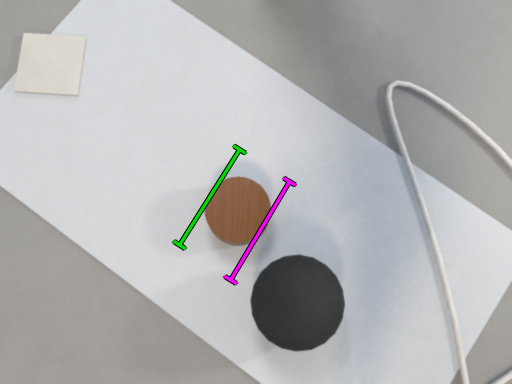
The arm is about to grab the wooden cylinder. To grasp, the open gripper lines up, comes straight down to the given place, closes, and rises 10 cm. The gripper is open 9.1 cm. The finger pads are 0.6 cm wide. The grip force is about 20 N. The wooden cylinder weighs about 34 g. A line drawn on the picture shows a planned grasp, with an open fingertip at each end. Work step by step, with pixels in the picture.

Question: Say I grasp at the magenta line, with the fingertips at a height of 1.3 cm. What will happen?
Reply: Open fingertips: [230, 279] and [289, 181]
Way in: clear.
The fingers overlap it by 1.4 cm from their tips.
They only catch its edge, so the first finger pushes it aside.
Answer: A finger catches its edge, and pushes it aside.
